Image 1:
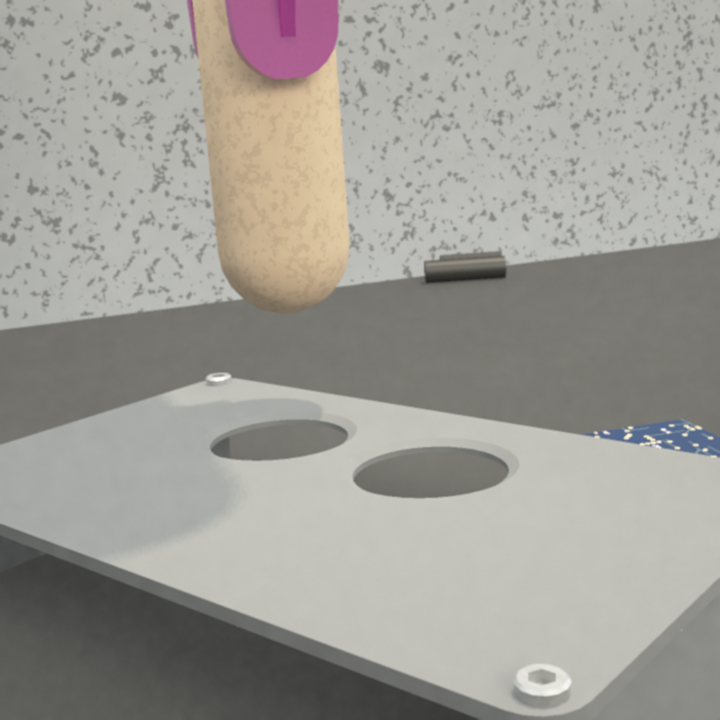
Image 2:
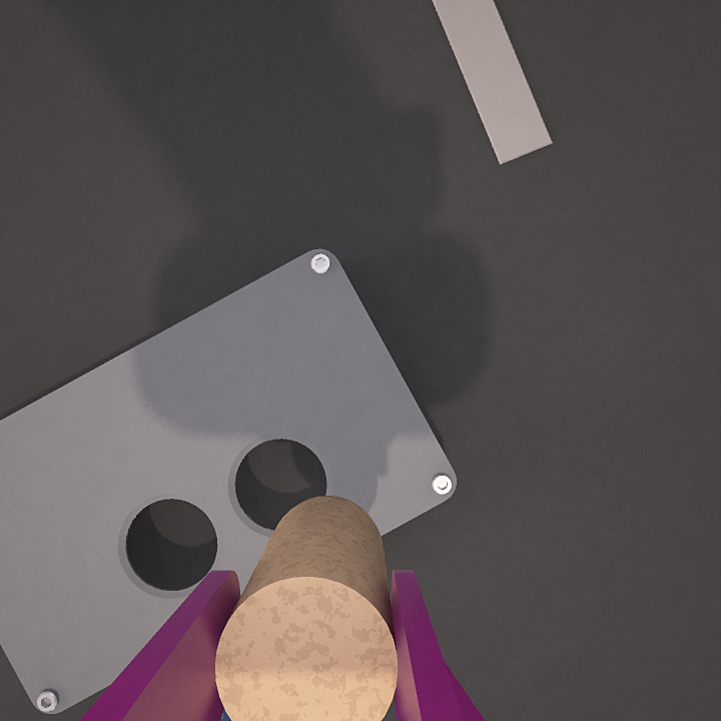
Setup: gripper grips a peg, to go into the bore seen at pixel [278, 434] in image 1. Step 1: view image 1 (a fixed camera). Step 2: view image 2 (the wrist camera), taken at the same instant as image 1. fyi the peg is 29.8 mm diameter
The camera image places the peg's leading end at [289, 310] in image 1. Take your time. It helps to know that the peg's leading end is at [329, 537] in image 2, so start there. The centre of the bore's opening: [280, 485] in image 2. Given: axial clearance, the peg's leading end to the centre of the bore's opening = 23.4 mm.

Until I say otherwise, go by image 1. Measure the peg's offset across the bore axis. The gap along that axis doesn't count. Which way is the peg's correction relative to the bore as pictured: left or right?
Left

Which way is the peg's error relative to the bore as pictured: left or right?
Right

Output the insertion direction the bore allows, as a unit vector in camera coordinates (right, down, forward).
[0.07, 0.97, 0.24]

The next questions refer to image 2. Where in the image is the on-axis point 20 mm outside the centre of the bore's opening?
[270, 500]

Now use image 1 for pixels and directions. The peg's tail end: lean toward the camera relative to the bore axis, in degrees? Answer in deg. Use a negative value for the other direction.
0.0

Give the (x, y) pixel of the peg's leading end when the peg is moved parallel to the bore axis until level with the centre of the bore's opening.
[297, 408]

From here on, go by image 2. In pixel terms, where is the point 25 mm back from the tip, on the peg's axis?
[324, 568]

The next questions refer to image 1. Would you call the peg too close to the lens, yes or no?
No

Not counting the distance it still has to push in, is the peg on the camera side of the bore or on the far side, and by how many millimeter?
On the far side, 19.3 mm.

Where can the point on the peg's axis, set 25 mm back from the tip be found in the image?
[279, 201]

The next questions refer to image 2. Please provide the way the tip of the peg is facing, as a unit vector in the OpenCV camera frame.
[0.00, 0.00, 1.00]

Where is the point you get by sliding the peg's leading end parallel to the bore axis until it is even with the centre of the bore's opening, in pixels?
[333, 515]
